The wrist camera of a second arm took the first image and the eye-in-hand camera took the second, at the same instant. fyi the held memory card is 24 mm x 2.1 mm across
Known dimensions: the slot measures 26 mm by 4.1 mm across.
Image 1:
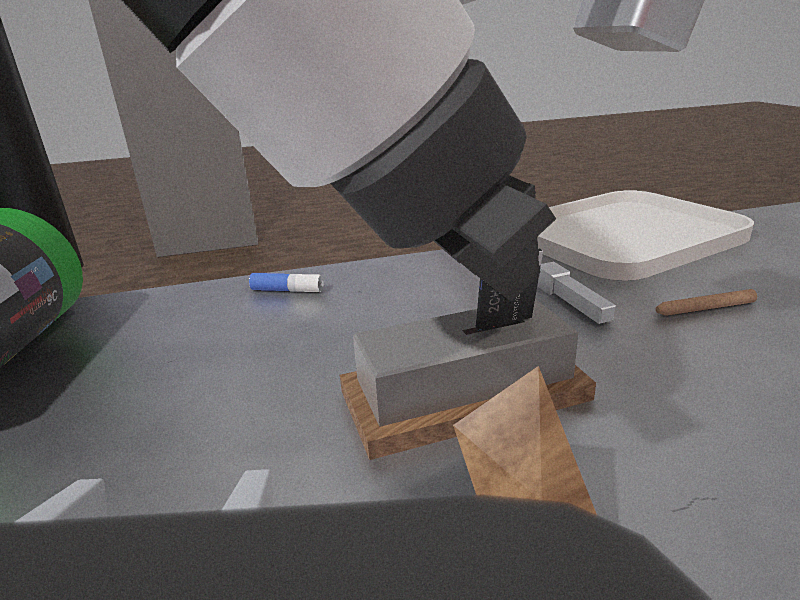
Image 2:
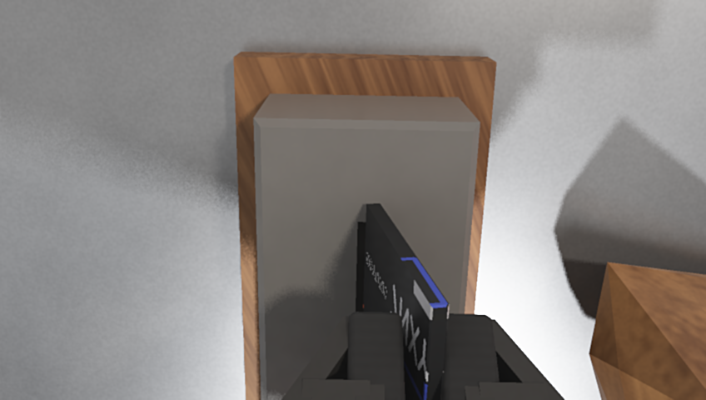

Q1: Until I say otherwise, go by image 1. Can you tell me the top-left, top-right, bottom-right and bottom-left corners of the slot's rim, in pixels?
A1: x=461, y=330, x=520, y=317, x=525, y=322, x=466, y=334

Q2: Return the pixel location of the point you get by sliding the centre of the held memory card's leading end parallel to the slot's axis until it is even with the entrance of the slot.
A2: x=503, y=324

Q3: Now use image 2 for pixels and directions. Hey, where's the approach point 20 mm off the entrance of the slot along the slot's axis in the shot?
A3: x=372, y=368

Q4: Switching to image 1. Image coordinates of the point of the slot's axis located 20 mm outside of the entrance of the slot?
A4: x=495, y=280

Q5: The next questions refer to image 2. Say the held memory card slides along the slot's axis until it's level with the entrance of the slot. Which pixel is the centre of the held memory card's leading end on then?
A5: x=370, y=273

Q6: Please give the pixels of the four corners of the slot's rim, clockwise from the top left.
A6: x=357, y=221, x=384, y=222, x=378, y=369, x=353, y=369

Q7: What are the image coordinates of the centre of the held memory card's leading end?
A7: x=370, y=275

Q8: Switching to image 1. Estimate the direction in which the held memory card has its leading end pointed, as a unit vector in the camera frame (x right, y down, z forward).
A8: [0.01, 0.79, 0.61]

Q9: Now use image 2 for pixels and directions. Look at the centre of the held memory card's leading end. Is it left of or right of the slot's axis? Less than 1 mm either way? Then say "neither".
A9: neither

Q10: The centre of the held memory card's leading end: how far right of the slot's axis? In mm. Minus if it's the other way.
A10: 1

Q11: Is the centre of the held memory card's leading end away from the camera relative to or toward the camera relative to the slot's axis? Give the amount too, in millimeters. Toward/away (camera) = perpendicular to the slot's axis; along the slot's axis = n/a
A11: toward, 4 mm

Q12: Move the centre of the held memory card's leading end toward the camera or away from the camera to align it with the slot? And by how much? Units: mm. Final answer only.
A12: away, 4 mm

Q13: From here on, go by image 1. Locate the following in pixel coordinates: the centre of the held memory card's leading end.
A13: x=503, y=322

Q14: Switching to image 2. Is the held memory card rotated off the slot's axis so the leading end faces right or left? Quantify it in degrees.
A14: left, 11°

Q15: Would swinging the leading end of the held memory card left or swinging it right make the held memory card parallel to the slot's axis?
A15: right

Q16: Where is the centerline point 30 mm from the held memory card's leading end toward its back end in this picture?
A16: x=428, y=389

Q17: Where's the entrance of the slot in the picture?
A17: x=368, y=298

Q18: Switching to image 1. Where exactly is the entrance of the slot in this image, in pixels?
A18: x=493, y=326

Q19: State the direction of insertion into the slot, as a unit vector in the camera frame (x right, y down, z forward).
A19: [0.05, 0.89, 0.44]

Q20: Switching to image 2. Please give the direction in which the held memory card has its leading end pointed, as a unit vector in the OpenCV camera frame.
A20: [-0.20, -0.34, 0.92]

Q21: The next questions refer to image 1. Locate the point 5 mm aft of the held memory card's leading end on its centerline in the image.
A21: x=505, y=313

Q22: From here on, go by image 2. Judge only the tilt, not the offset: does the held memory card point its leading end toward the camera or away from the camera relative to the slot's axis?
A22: toward

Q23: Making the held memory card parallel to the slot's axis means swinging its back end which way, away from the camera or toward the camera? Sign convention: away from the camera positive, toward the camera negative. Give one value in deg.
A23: -2

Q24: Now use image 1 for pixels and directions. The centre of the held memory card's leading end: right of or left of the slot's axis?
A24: right

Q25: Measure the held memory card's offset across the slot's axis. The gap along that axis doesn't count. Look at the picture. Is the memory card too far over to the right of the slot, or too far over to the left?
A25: right

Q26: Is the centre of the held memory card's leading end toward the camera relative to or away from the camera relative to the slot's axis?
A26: away

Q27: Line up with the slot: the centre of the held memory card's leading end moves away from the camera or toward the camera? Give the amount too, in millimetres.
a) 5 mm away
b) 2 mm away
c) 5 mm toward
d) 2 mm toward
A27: d

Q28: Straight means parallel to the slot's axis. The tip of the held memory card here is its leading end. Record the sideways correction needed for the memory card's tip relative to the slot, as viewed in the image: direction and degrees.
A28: Right, 4°

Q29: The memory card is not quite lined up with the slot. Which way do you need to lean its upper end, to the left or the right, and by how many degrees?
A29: To the left, 4°
